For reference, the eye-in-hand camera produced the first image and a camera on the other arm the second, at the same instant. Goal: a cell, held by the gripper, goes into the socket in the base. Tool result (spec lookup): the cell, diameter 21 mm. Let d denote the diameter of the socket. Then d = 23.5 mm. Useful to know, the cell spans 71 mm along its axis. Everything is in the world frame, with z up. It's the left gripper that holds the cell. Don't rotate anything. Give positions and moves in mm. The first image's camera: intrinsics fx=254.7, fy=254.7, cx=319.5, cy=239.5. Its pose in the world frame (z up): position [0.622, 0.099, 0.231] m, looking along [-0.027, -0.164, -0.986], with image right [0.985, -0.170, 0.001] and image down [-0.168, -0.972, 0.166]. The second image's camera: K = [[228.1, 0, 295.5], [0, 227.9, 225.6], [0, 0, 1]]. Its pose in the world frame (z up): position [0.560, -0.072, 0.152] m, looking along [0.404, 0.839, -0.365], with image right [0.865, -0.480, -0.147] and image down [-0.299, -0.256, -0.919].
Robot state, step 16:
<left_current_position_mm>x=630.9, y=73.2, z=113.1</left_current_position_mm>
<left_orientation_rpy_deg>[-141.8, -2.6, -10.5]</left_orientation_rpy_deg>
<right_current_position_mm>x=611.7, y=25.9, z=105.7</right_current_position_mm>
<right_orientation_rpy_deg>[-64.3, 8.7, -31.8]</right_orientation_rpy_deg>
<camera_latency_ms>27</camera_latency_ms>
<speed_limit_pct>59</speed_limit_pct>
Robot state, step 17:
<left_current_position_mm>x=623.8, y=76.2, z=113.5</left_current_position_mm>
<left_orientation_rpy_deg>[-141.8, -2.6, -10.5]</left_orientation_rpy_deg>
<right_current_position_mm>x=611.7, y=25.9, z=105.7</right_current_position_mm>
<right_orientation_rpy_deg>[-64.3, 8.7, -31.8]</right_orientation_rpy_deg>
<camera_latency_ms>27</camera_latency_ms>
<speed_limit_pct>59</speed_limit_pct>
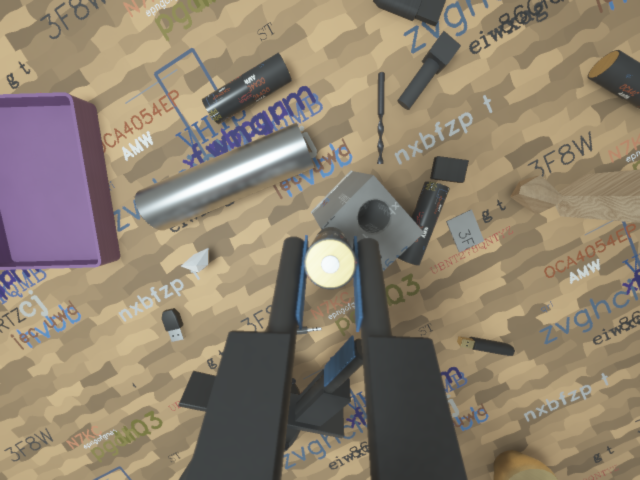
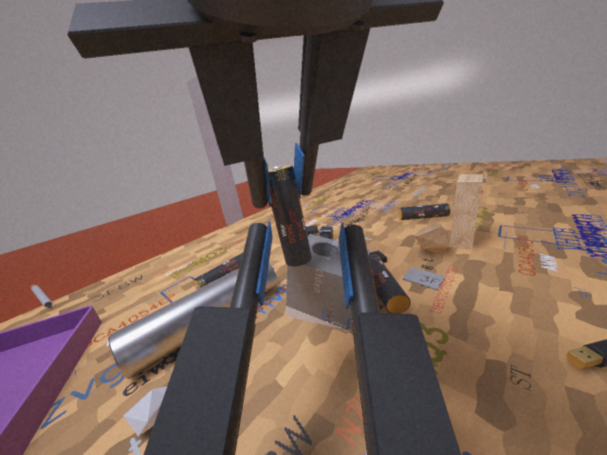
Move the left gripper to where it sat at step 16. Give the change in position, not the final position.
x=7.1, y=-3.0, z=-0.4
